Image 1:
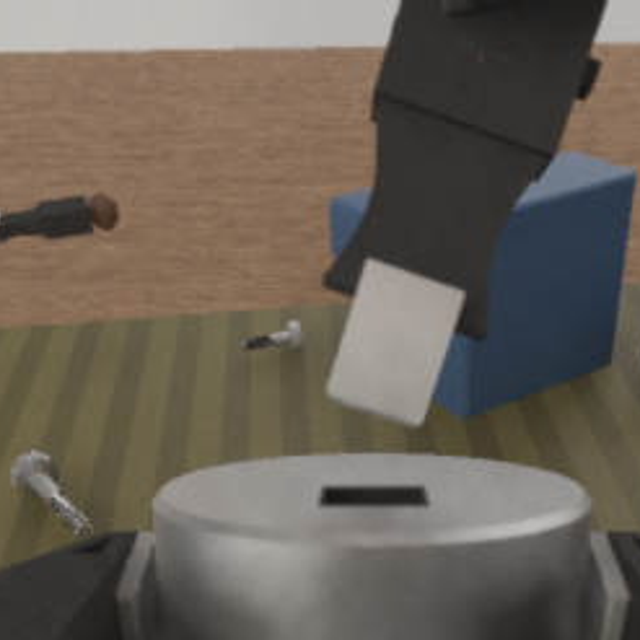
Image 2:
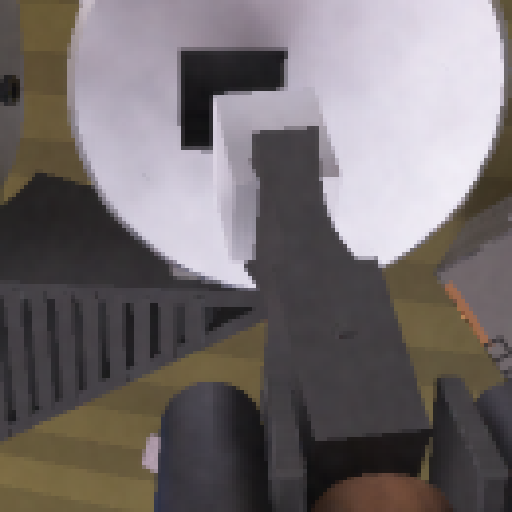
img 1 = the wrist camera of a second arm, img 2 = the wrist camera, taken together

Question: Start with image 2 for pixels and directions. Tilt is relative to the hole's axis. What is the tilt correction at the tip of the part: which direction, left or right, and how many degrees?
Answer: Right, 7°
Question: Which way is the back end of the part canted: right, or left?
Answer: It's canted right.
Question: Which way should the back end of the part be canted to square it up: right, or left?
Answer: It should be canted left.
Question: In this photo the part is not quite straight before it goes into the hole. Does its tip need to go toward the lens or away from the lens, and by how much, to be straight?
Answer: Away from the lens, 19°
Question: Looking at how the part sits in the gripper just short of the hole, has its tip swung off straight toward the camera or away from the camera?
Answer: Its tip has swung 19° toward the camera.
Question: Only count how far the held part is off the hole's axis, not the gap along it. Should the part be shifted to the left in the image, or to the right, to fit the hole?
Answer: It should be shifted to the left.
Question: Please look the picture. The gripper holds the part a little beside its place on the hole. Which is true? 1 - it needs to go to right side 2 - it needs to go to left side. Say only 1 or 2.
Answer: 2
